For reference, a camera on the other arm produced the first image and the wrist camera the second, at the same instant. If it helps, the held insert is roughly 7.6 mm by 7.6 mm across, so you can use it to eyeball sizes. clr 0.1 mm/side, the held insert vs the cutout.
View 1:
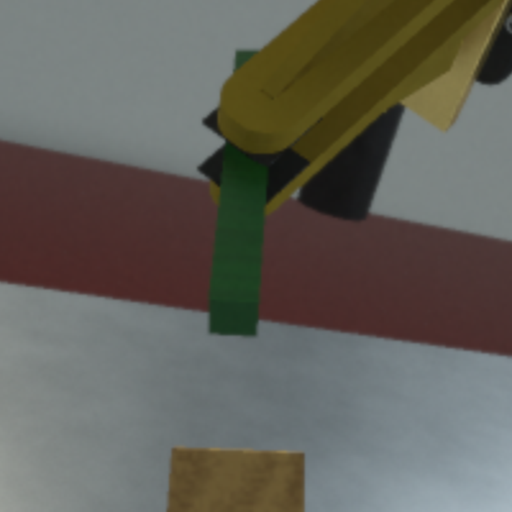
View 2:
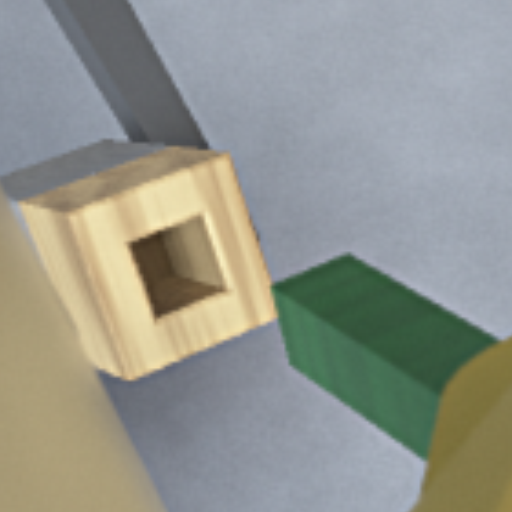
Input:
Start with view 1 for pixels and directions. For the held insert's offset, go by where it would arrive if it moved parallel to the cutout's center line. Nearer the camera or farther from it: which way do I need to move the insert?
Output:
Nearer the camera.
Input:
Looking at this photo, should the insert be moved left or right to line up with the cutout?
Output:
It should be moved right.
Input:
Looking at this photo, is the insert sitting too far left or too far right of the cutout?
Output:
It's sitting too far left.
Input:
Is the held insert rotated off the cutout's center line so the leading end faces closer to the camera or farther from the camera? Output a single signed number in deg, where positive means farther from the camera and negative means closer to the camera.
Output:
-11
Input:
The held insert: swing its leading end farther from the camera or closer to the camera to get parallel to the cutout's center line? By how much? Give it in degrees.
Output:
Farther, 11°
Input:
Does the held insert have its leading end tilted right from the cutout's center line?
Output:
No
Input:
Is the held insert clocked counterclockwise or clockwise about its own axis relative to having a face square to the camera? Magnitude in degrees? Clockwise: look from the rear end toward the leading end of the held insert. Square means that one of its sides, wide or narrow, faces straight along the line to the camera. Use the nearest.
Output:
Clockwise, 2°
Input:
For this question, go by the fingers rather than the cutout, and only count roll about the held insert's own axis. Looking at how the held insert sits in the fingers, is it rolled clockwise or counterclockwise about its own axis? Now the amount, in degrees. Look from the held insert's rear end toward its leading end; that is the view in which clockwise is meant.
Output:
Clockwise, 6°
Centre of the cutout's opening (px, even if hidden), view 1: x=237, y=472
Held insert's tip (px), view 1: x=233, y=318
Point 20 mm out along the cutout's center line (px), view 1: x=242, y=346
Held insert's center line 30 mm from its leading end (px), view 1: x=244, y=188
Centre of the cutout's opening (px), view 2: x=181, y=266
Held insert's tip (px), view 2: x=318, y=309
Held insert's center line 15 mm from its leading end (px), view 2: x=408, y=366
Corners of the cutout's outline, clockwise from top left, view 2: x=130, y=243, x=204, y=214, x=229, y=289, x=158, y=319
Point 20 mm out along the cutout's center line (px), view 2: x=267, y=289
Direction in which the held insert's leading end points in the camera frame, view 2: [-0.57, -0.36, 0.74]
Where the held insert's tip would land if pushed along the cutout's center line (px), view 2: x=201, y=277
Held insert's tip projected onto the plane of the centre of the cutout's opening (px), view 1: x=225, y=476
